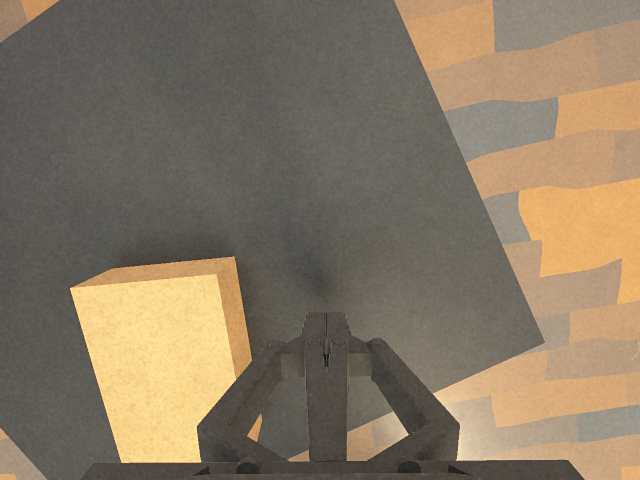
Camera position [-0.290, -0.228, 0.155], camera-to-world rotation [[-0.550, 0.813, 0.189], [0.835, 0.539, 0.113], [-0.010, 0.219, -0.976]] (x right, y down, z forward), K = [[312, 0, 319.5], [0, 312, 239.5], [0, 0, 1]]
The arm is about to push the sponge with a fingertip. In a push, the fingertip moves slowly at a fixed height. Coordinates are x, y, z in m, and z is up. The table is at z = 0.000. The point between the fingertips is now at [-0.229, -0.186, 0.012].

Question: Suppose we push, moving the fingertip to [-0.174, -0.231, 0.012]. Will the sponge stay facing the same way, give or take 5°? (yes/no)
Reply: yes

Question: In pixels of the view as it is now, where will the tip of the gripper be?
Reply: [194, 356]

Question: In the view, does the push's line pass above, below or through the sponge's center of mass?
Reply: Through it

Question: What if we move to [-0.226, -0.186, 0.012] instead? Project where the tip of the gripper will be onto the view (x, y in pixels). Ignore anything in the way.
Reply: [322, 325]

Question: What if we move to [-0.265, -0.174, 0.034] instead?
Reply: [398, 293]
